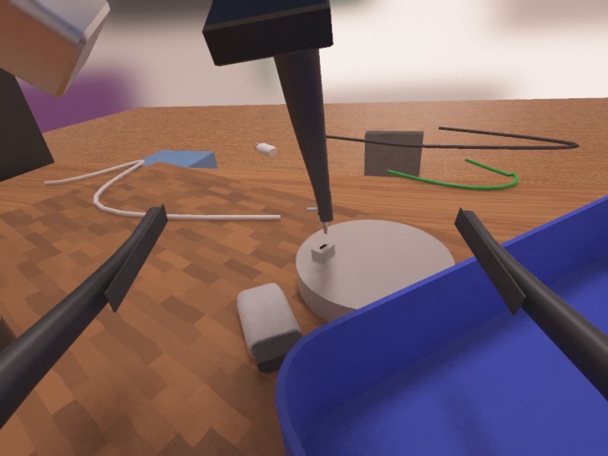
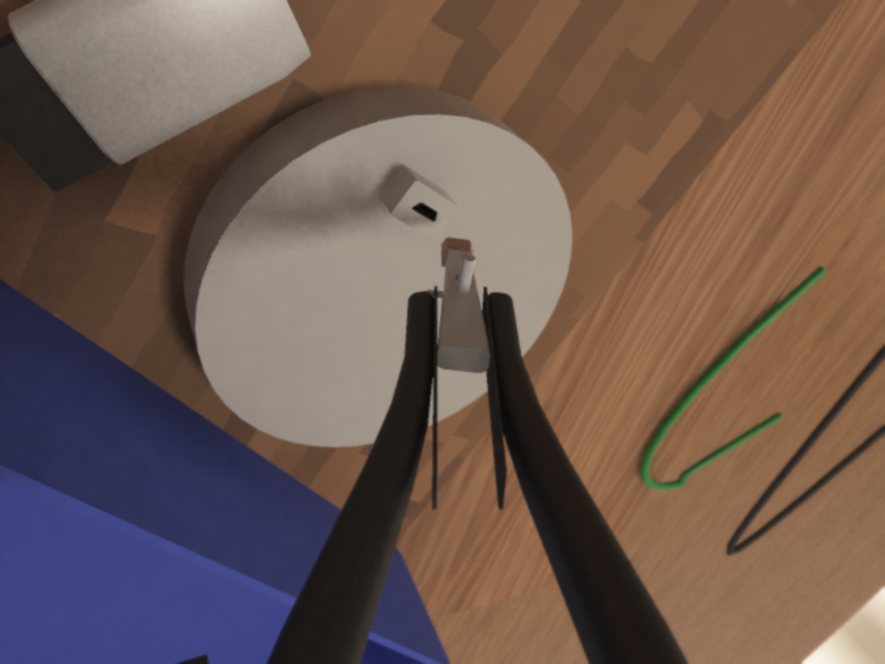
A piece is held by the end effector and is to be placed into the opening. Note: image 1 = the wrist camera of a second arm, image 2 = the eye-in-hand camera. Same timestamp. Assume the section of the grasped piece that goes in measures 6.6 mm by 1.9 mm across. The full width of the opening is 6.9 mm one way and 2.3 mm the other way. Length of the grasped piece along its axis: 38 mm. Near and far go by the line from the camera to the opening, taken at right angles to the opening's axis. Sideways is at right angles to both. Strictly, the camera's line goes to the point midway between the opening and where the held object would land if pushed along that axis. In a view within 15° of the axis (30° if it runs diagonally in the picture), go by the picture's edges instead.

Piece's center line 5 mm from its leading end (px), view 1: (325, 225)
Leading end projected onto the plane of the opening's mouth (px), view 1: (326, 243)
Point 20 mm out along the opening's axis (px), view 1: (321, 218)
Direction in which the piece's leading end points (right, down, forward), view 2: [-0.01, -0.59, 0.81]
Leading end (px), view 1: (325, 230)
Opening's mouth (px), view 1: (323, 246)
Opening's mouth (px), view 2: (426, 211)
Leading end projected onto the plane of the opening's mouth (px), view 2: (437, 218)

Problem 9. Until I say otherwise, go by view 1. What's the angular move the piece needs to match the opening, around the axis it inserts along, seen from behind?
32.3 degrees clockwise
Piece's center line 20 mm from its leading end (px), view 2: (460, 296)

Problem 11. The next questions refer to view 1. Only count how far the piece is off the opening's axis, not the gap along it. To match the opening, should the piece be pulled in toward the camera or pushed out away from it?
Pulled in

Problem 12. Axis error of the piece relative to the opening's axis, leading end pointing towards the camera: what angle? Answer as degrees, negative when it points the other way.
-24.2

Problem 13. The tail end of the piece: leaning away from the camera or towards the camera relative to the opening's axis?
Towards

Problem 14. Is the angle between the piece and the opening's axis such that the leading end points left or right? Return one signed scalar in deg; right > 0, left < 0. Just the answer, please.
4.6

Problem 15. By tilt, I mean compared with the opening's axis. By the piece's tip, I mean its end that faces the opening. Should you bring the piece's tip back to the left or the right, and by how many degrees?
The left, 4.6°
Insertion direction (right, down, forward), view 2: [-0.41, -0.61, 0.68]
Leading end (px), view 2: (457, 242)
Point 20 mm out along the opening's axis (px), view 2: (468, 263)

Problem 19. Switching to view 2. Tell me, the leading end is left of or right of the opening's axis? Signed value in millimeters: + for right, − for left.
1

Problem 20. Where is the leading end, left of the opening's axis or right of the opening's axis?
Right

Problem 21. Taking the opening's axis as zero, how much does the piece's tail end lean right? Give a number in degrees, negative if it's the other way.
-16.9

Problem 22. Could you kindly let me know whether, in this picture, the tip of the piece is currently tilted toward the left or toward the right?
The tip is tilted toward the right.

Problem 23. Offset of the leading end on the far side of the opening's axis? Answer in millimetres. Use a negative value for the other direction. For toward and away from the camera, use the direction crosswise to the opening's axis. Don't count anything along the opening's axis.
3

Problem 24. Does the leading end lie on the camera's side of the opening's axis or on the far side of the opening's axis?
Far side

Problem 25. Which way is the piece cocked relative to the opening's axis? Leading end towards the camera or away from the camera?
Away

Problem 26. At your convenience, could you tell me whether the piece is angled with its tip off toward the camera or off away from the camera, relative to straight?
Away
